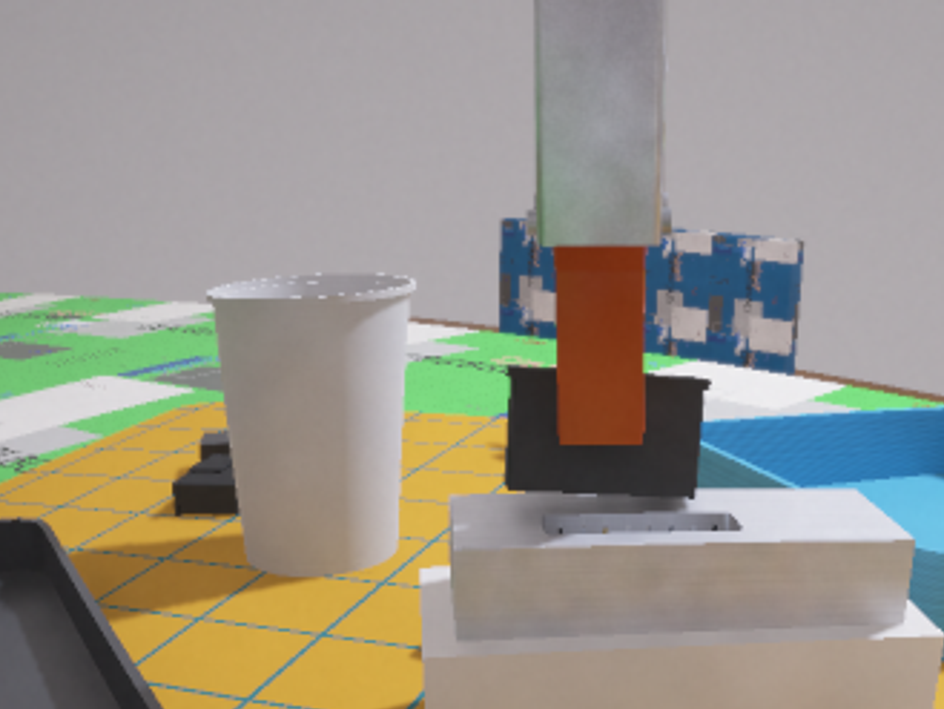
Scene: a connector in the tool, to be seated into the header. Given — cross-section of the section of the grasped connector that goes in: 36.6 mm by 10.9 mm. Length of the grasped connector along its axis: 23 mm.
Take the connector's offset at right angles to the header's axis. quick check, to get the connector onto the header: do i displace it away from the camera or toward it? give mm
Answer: toward the camera, 12 mm

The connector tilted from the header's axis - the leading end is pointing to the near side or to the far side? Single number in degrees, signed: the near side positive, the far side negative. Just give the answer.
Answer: 9

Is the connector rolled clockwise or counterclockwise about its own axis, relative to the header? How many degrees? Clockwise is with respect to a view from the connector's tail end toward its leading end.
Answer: Clockwise, 1°

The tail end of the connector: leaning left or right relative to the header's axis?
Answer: Right

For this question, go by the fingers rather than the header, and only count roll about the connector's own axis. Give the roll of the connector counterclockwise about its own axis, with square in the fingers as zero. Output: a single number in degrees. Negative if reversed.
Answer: 7

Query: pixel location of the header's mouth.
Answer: (641, 522)

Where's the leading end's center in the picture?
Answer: (599, 490)

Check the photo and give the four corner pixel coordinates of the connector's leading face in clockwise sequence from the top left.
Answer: (503, 483), (684, 491), (696, 499), (506, 491)

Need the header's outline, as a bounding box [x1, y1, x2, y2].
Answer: [538, 511, 745, 535]

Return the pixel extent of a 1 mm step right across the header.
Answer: 5.4

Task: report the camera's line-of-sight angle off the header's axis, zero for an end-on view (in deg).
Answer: 72°

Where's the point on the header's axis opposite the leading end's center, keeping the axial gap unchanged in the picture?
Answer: (641, 510)

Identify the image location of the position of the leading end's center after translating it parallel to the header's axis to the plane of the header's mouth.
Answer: (598, 501)

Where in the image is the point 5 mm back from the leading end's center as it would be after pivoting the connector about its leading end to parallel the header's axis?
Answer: (599, 466)
